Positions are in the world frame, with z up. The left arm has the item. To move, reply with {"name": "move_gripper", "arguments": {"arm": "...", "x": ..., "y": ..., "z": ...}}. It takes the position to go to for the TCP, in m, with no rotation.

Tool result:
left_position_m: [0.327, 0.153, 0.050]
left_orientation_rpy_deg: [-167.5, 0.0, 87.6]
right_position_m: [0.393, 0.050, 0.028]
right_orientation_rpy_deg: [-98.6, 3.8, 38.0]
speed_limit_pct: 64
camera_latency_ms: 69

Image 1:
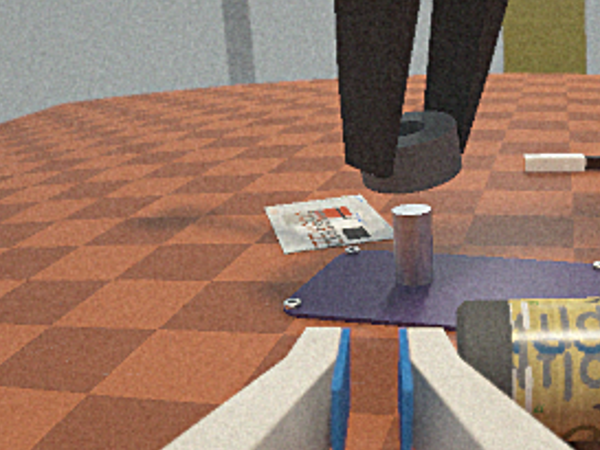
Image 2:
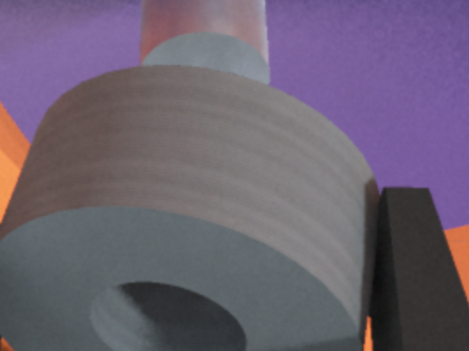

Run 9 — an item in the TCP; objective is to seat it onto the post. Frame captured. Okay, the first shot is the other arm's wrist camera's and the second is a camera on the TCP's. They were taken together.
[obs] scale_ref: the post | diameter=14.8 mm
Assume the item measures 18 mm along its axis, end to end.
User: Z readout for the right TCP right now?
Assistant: 0.028 m
